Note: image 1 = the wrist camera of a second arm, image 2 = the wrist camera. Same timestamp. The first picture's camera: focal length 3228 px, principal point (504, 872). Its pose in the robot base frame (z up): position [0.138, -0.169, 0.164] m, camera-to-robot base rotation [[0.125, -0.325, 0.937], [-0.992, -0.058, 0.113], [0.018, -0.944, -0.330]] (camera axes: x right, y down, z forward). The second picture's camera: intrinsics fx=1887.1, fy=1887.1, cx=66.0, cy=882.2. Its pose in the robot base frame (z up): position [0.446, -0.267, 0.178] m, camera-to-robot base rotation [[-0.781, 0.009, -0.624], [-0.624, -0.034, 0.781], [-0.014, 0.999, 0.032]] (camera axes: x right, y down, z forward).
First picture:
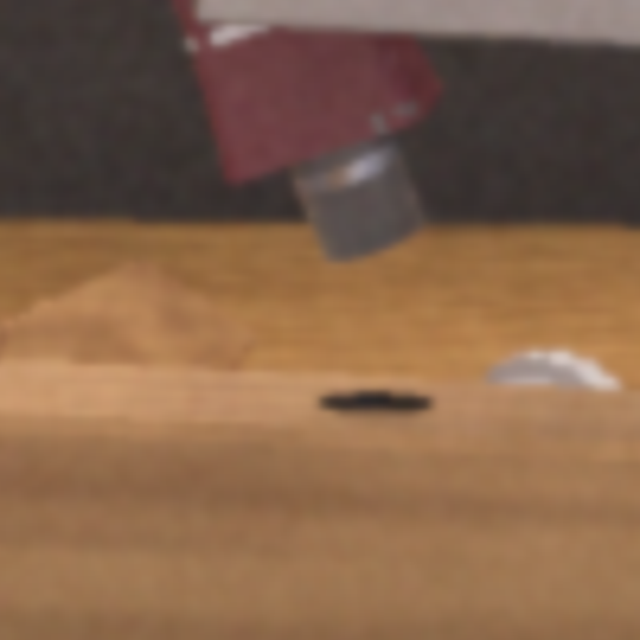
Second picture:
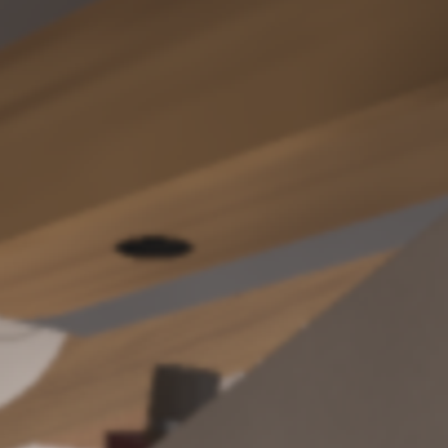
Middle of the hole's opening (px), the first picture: (375, 402)
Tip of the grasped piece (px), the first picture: (375, 242)
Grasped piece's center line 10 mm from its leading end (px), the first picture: (315, 81)
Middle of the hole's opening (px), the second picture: (153, 248)
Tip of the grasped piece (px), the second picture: (187, 369)
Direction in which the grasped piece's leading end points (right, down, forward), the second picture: [0.13, -0.92, -0.37]
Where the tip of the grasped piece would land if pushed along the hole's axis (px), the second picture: (189, 255)
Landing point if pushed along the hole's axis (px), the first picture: (374, 415)
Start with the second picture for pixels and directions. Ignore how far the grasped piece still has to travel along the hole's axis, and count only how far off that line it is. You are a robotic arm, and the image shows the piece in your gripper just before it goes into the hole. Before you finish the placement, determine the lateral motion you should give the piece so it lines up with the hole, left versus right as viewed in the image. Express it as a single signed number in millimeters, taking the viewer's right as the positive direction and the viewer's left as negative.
-3.3 mm
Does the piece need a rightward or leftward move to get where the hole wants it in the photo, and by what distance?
Leftward, 3.3 mm
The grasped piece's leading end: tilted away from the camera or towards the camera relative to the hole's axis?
Towards
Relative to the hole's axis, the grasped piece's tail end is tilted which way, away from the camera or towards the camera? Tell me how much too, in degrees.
20° away
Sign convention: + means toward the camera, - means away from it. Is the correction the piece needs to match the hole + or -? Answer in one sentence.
The correction is +.
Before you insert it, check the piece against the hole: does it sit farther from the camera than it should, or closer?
Farther
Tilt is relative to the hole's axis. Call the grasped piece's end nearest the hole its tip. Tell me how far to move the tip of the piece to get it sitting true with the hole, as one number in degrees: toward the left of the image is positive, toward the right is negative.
8°
